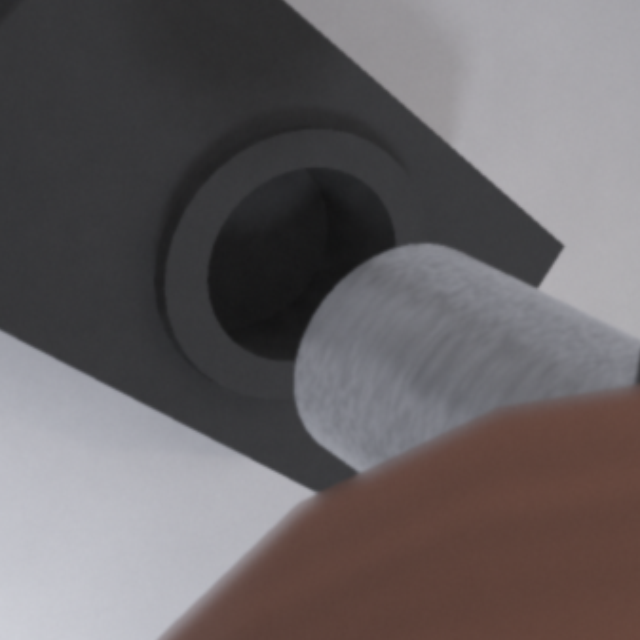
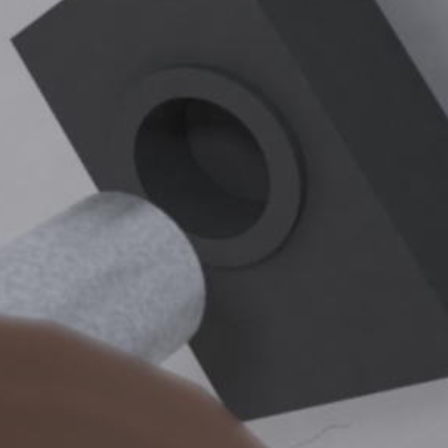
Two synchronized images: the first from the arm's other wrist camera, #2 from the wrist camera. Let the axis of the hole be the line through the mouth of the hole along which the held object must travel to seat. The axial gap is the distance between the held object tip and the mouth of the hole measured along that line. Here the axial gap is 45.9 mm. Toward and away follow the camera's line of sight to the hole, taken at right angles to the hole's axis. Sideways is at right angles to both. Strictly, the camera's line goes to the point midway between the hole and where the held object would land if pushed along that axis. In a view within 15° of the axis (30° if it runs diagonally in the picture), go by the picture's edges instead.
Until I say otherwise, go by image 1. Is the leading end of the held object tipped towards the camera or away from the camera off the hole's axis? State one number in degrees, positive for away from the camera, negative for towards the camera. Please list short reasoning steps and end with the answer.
Leading end at [402, 352]
20 mm back along its center line: [486, 401]
If it were straight, that would be at [487, 389]
The difference has a component of 4.7 px away from the camera
At about 5.65 px/mm, that's 4.7 / 5.65 = 0.8 mm
Its rear end leans asin(0.8 / 20) = 2° that way, so its leading end points towards the camera
So: -2
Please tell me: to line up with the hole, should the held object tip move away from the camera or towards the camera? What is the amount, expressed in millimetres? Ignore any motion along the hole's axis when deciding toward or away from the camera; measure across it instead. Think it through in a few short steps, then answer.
Image 1: leading end at [402, 352], hole at [307, 264]
Image 2: leading end at [125, 274], hole at [198, 169]
Let g be the gap along the axis, d the offset away from image 1's camera, and s the offset downward in image 1
s ≈ 6.8 mm
In image 1 it looks 17.0 mm out along the axis: 0.53 g + 0.85 d - 0.02 s = 17.0
In image 2 it looks 8.3 mm across the axis (down is positive): -1.0 d - 0.04 s = 8.3
Solving: g = 46.1 mm, d = -8.6 mm
So: 8.6 mm away
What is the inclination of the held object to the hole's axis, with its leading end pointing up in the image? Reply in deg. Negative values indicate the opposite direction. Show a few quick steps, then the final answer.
Leading end at [402, 352]
20 mm back along its center line: [486, 401]
If it were straight, that would be at [487, 389]
The difference has a component of 11.8 px down in the image
At about 7.69 px/mm, that's 11.8 / 7.69 = 1.5 mm
Its rear end leans asin(1.5 / 20) = 4° that way, so its leading end points up in the image
So: 4
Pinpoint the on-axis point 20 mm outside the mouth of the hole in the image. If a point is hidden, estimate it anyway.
[371, 289]
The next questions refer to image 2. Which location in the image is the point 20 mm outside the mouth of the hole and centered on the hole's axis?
[150, 203]
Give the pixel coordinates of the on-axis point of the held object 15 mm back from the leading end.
[80, 304]
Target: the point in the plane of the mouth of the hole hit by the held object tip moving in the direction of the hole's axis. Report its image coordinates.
[243, 185]
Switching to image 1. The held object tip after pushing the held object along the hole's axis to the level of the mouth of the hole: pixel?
[245, 283]
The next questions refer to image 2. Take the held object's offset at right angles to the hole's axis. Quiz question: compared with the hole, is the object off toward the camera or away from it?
Toward it
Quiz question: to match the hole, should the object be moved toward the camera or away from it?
Away from it
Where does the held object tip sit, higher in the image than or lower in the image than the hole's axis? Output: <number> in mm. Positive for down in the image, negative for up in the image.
8.5
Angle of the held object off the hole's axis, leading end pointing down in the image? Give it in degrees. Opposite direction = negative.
2
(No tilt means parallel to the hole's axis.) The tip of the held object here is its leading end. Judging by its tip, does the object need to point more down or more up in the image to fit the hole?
up
